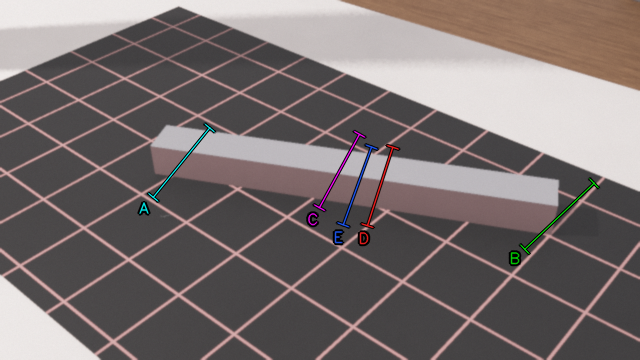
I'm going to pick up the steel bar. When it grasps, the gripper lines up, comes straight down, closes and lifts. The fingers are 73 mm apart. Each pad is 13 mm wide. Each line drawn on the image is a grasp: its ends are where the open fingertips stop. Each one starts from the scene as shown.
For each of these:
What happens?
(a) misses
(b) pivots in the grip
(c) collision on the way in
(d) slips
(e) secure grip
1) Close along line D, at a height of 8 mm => e
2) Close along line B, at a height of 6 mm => d
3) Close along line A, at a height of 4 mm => b
